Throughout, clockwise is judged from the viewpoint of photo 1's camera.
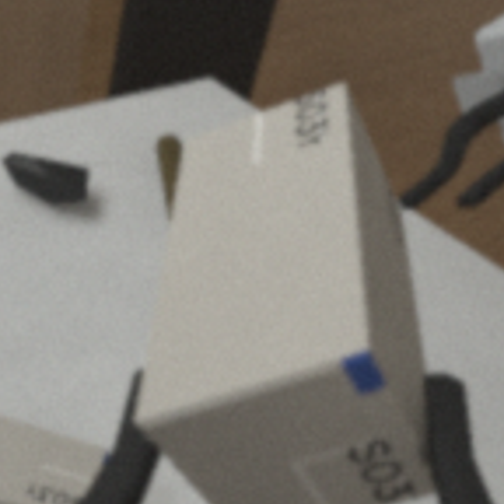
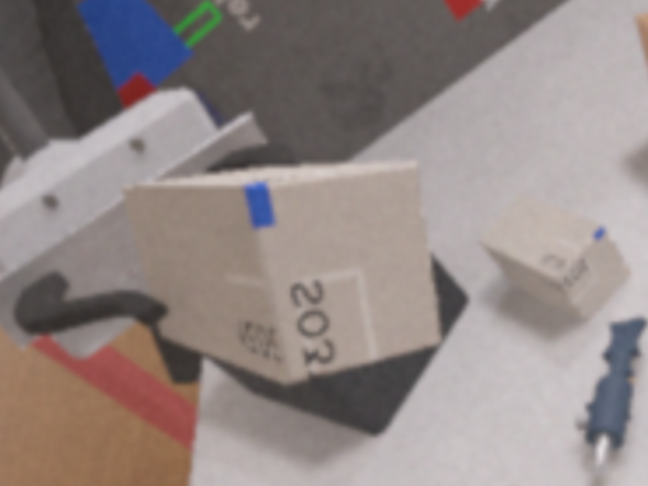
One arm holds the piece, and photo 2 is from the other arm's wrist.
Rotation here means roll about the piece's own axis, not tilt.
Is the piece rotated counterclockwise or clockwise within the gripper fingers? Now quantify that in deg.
24° counterclockwise
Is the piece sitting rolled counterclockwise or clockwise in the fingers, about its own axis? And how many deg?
24° counterclockwise
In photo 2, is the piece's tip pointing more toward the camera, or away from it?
Toward
